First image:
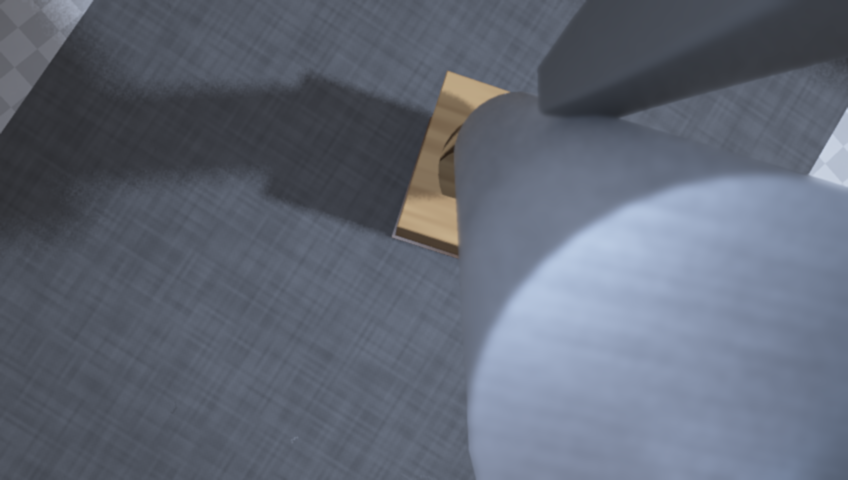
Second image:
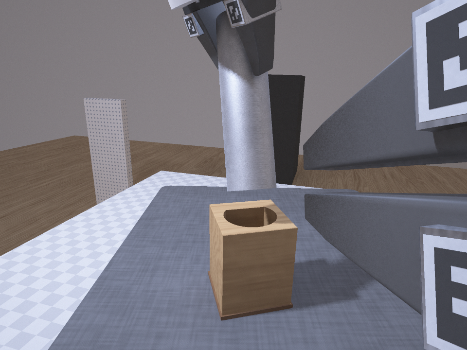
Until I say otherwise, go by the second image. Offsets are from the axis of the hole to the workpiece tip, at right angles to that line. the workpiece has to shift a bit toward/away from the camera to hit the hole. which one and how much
away, 1.6 mm
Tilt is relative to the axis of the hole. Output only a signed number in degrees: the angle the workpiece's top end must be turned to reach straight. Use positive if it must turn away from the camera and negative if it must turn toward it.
-19.3
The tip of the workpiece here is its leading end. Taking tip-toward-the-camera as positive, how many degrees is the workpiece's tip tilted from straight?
19.3 degrees
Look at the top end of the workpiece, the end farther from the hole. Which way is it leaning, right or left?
Left
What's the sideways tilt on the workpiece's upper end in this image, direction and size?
Left, 6.4°
